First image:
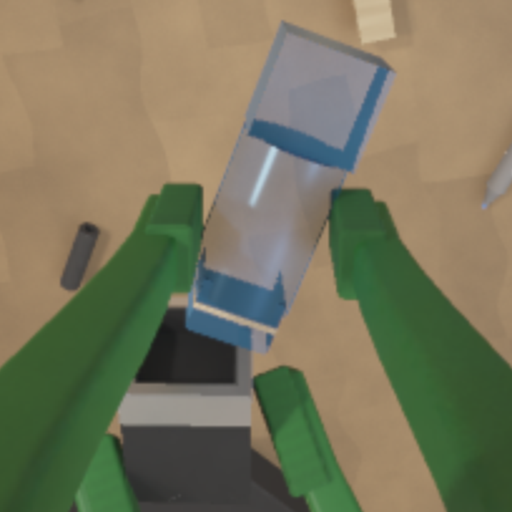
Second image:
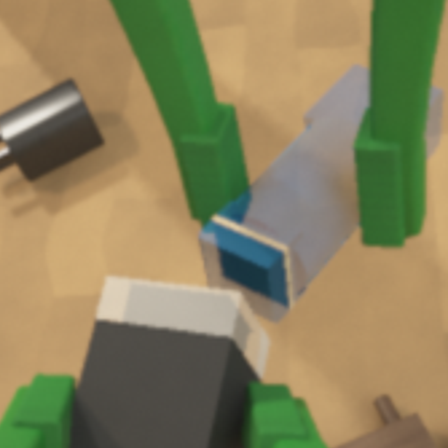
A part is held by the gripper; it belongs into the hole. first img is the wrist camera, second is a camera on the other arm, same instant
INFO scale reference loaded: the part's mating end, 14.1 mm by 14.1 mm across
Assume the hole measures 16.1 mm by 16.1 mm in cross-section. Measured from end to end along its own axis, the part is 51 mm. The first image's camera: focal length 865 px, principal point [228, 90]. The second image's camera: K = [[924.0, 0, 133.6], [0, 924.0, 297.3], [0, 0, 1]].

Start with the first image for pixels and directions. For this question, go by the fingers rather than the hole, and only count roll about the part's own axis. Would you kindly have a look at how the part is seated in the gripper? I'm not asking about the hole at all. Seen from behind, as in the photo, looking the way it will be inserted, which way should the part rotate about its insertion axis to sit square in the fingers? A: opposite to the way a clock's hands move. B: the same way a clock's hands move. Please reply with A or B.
B
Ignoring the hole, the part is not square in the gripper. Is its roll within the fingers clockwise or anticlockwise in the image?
Anticlockwise
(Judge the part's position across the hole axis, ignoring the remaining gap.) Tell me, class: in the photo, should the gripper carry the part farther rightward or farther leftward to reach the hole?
It should carry it farther leftward.
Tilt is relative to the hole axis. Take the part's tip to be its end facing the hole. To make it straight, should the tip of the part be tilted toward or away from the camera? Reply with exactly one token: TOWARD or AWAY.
AWAY
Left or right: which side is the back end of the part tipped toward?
Right
